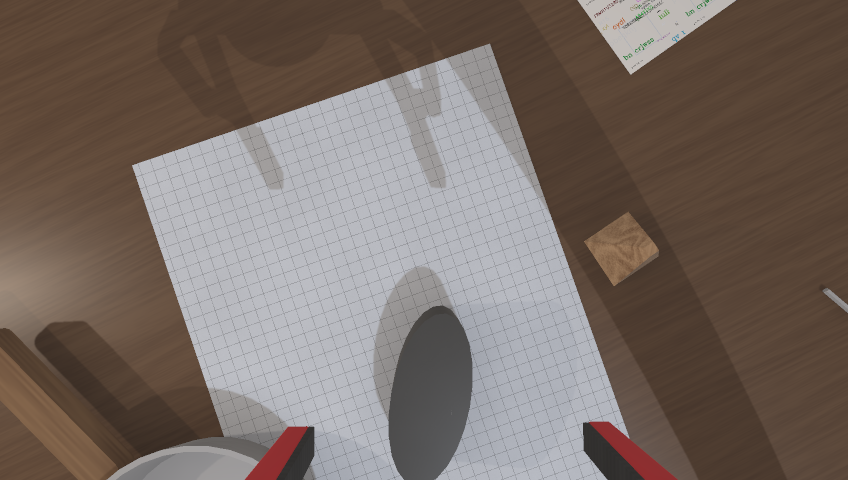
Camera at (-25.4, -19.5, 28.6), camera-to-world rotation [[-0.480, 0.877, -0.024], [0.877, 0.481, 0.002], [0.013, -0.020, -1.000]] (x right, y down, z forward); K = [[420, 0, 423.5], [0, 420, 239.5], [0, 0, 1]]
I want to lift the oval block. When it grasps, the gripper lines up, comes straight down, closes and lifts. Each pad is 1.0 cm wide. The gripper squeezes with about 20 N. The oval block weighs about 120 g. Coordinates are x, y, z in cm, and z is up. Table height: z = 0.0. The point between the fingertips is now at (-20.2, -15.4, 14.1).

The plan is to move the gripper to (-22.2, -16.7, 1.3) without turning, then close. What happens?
It slips out as the fingers close.

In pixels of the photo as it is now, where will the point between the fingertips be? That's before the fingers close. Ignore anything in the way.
(431, 312)

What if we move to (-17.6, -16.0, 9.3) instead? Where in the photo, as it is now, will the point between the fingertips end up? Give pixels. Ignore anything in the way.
(401, 435)

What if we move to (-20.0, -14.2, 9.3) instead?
(462, 407)

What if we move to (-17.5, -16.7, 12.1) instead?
(383, 460)

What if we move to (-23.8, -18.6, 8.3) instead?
(417, 285)
